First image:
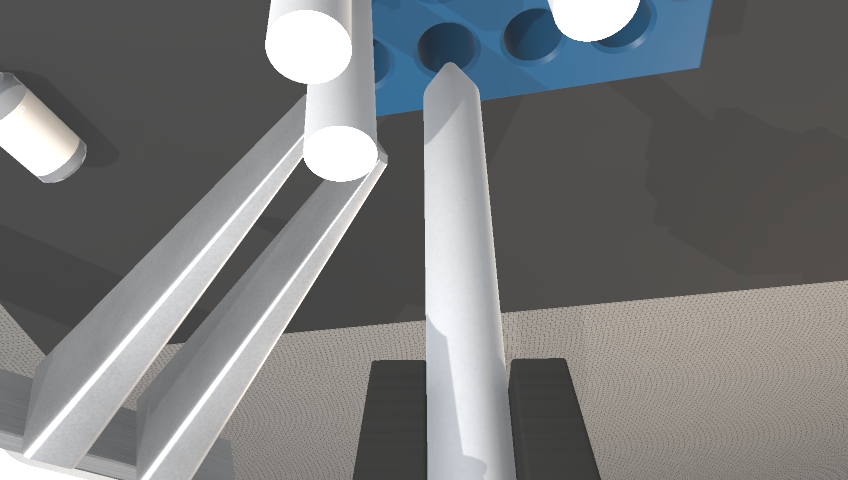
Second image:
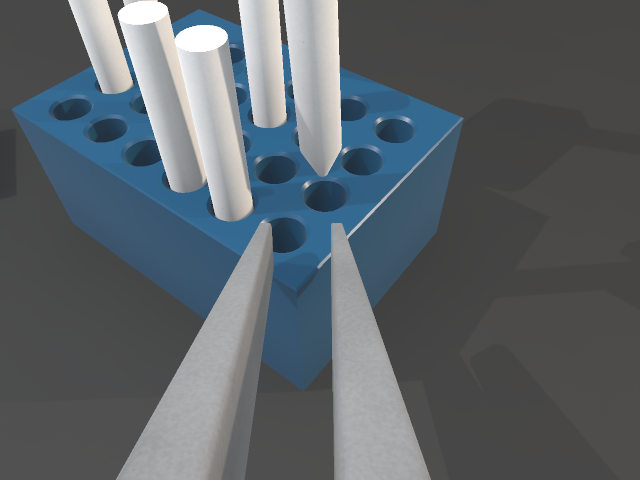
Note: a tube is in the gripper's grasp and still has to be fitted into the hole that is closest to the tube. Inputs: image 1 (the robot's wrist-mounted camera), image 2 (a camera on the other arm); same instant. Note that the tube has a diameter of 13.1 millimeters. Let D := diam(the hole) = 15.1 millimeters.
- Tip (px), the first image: (450, 67)
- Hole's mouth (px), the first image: (447, 51)
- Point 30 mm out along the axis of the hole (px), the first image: (459, 127)
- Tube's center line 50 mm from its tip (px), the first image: (457, 217)
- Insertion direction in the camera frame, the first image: [-0.07, -0.75, 0.66]
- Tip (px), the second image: (322, 173)
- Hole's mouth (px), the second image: (325, 193)
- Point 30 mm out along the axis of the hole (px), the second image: (324, 121)
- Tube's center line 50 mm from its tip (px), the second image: (312, 32)
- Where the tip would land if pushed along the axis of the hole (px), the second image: (322, 192)
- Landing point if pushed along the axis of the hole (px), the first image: (446, 47)

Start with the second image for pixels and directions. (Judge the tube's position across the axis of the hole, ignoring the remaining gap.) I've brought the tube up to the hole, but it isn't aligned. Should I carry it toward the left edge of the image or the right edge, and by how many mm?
The right edge, 0.8 mm

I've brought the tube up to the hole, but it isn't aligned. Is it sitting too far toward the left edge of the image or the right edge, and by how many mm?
The left edge, 0.8 mm

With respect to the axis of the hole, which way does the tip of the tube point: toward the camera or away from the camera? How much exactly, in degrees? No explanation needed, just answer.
Away, 2.6 degrees

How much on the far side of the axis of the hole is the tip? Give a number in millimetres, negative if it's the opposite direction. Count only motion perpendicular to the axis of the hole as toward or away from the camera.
0.7

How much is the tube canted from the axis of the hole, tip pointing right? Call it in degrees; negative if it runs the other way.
2.6

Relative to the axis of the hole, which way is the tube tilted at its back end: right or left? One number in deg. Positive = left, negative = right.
2.6

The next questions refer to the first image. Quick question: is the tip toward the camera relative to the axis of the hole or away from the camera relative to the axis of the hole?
Toward
